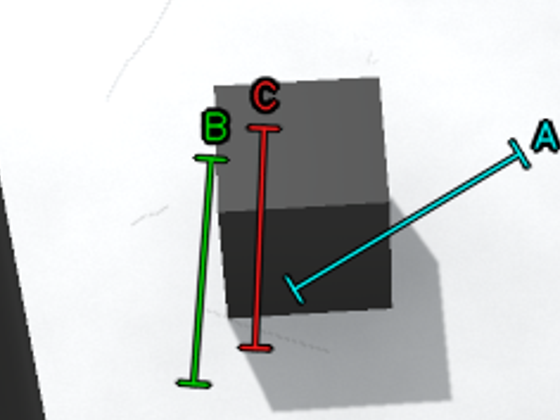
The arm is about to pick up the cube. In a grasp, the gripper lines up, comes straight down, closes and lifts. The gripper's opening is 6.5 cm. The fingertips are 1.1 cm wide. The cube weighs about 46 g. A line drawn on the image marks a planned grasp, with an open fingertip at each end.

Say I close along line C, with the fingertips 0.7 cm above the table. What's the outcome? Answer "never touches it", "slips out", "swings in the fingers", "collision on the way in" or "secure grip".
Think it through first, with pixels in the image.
Open fingertips: (264, 128) and (255, 348)
Way in: clear.
The fingers overlap it by 3.0 cm from their tips.
Width at the pads: 3.7 cm
Once gripped, the pads press on it head-on.
Weight: about 46 g
Center of mass: (303, 197), 1.0 cm horizontally from the middle of where it's gripped
The pads can hold that.
Answer: secure grip
